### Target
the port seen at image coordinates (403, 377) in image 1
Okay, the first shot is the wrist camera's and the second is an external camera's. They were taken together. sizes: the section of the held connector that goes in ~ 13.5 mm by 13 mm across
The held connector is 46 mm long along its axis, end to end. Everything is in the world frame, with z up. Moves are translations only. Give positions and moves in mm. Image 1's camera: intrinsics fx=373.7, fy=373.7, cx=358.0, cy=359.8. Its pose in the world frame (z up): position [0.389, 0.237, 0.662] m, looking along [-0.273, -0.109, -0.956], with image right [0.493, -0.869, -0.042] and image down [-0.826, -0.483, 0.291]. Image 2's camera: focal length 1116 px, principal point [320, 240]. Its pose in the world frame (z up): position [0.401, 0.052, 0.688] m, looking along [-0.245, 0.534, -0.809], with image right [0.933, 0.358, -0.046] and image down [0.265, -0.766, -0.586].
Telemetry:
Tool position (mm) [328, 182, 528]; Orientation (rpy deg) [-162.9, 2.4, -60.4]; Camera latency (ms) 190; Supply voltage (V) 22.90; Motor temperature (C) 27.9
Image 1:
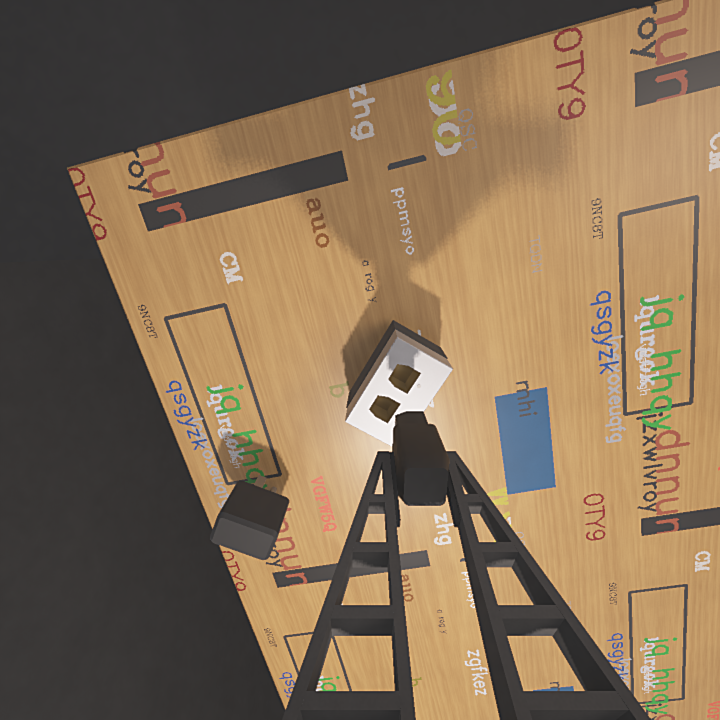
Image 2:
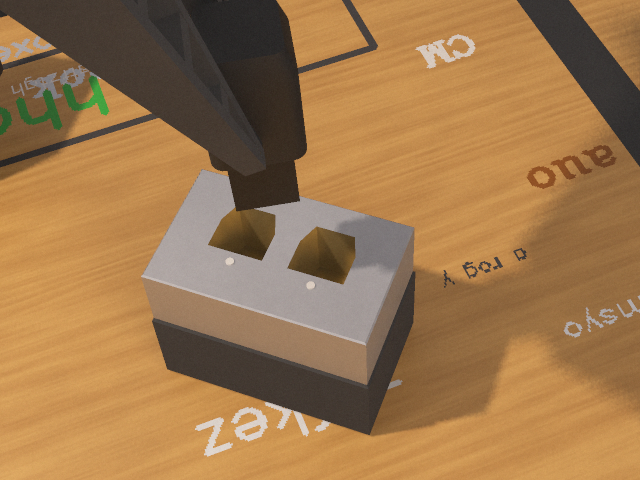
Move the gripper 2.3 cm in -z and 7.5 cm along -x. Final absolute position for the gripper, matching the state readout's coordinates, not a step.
[253, 182, 505]
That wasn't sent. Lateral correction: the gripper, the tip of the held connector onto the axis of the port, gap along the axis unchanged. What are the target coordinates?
[338, 188, 528]
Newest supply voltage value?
22.90 V
